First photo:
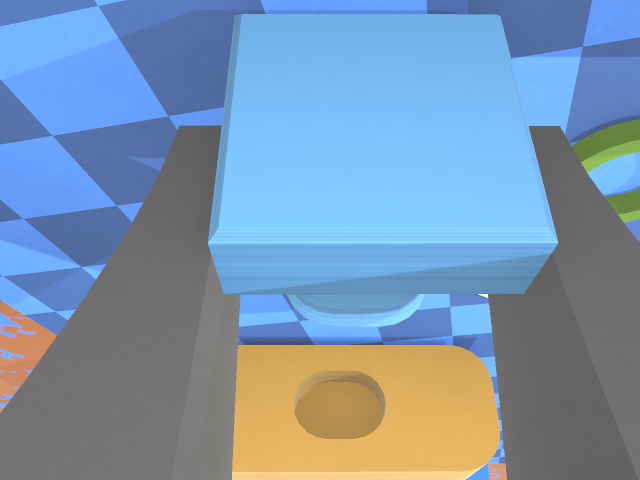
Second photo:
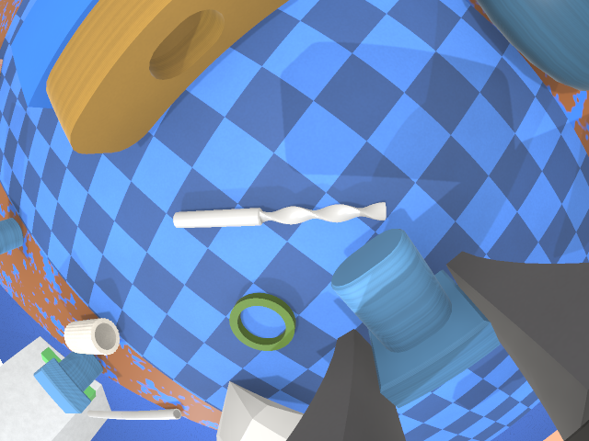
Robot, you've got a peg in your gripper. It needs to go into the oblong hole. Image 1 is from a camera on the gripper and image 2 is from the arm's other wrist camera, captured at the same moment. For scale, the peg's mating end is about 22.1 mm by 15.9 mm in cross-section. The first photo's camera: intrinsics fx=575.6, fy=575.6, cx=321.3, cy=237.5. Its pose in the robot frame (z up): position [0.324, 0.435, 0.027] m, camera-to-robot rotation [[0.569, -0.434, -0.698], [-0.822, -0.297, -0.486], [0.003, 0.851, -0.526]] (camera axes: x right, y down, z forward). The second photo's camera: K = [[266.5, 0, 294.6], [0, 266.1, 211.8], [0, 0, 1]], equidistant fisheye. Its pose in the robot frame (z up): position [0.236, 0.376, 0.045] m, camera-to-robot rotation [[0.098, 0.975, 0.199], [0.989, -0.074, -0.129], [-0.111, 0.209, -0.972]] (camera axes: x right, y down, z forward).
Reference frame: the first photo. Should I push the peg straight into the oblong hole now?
Yes. It's lined up and straight, so guide it straight in.

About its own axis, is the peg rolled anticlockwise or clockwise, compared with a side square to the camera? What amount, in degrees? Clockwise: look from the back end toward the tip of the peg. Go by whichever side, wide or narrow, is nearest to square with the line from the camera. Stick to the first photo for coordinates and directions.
8° anticlockwise

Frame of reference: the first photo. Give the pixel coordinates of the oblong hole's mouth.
(339, 403)

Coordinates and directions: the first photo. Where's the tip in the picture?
(355, 281)

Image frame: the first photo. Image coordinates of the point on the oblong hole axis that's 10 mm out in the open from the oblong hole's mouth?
(340, 392)

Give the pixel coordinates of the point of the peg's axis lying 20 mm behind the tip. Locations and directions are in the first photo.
(363, 209)

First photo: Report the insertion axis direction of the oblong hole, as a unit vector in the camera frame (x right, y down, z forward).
[0.00, 0.53, 0.85]

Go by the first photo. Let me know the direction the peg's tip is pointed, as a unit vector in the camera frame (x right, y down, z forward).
[0.00, 0.53, 0.85]

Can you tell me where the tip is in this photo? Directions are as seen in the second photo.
(365, 256)

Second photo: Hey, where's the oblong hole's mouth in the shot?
(187, 45)

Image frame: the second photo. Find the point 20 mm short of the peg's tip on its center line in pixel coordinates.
(407, 309)

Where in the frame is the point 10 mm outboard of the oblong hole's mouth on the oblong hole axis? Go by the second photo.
(208, 68)

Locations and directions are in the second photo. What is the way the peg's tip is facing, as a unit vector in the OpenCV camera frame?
[-0.64, -0.76, -0.09]

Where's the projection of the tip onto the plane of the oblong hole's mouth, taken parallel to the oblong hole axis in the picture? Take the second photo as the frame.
(186, 45)

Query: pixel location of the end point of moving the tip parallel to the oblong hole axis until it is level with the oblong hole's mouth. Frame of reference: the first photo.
(340, 405)
